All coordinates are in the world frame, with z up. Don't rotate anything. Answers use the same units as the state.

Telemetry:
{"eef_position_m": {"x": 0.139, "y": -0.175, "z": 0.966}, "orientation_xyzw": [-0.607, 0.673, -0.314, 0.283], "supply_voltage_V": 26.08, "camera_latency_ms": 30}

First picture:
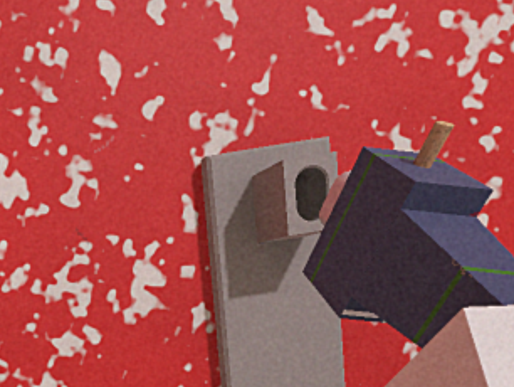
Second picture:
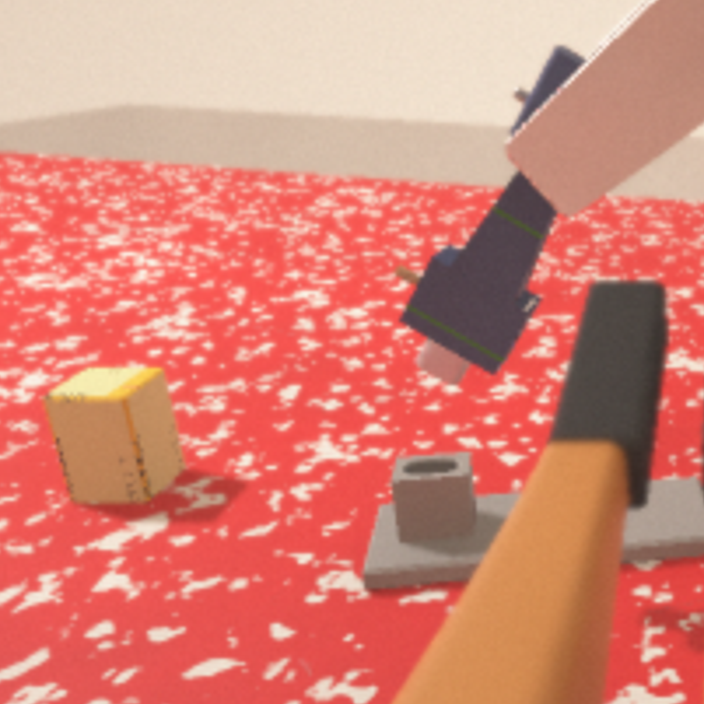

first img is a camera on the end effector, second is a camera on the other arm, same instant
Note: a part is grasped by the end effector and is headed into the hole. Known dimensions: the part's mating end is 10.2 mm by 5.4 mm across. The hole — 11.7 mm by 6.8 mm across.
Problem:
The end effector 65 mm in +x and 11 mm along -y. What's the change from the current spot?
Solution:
{"x": 0.065, "y": -0.011, "z": 0.000}
